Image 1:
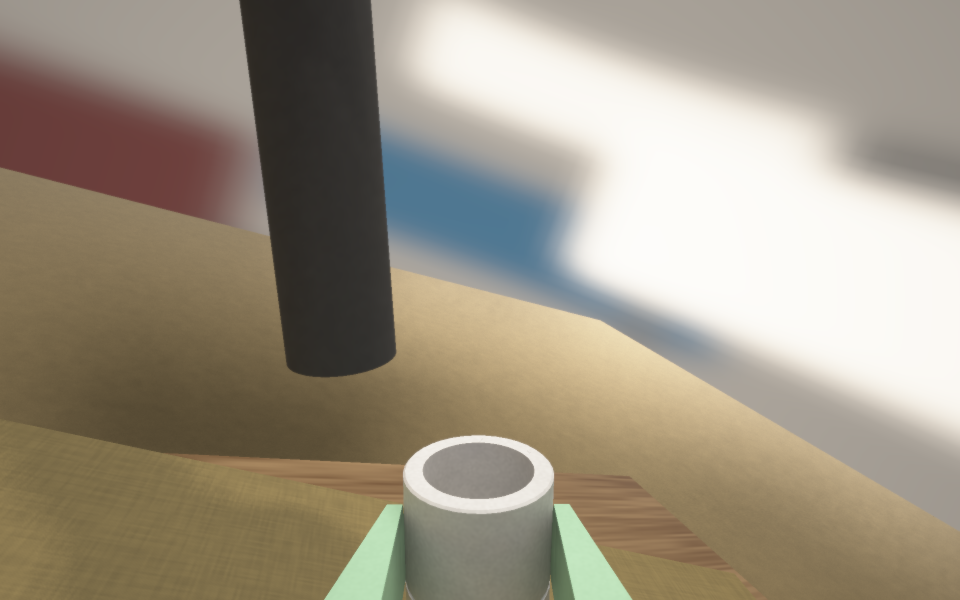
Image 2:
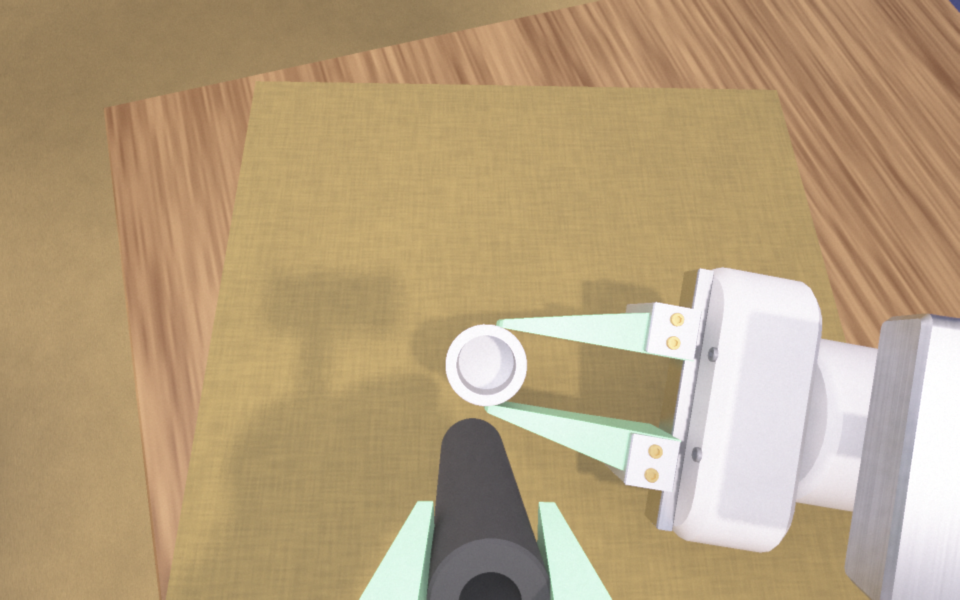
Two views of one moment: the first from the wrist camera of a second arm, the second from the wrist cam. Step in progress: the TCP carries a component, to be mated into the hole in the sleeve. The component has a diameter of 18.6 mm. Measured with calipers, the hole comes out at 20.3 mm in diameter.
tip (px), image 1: (342, 355)
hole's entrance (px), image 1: (478, 468)
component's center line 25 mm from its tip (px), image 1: (328, 210)
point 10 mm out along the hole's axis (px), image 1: (478, 416)
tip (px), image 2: (472, 449)
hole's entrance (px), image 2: (486, 365)
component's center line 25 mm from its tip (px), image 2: (475, 475)
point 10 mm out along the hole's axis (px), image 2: (486, 367)
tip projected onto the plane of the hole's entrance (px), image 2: (473, 435)
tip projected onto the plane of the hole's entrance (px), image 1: (347, 467)
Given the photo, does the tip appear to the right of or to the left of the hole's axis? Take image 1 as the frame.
left
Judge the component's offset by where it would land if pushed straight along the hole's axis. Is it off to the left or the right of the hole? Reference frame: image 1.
left
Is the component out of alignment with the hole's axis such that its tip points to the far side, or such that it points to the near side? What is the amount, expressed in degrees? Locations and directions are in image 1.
3.3° to the far side
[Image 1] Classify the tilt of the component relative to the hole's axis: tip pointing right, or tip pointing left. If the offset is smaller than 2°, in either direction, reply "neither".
right
